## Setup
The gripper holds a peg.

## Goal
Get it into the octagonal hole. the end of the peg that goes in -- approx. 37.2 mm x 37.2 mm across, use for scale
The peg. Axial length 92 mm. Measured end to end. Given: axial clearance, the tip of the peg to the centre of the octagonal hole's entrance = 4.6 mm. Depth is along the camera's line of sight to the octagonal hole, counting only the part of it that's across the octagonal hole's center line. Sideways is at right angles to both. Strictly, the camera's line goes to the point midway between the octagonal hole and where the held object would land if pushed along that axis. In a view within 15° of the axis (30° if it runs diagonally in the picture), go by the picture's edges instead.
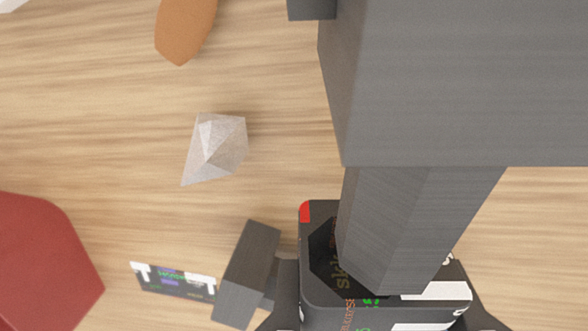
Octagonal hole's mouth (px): (356, 252)
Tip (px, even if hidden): (384, 250)
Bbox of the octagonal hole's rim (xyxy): [308, 216, 408, 299]
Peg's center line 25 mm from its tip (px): (401, 206)
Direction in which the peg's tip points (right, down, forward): [0.00, 0.73, 0.68]
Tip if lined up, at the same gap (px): (358, 246)
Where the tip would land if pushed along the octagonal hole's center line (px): (381, 256)
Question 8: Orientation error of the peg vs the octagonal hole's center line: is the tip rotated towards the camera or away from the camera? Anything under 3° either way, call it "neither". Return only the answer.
neither
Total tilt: 0.0°
